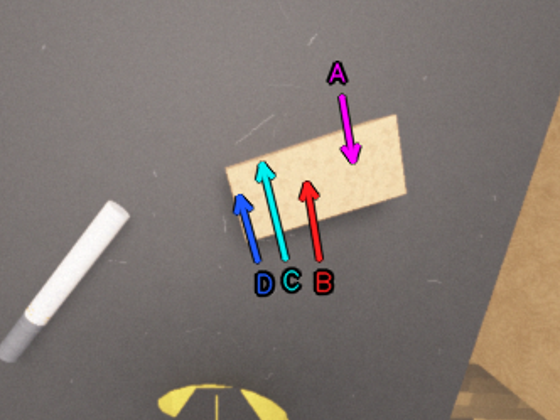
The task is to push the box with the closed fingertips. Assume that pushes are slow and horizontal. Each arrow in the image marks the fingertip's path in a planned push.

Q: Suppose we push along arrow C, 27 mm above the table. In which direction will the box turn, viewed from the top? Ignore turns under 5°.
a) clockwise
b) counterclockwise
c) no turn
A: a
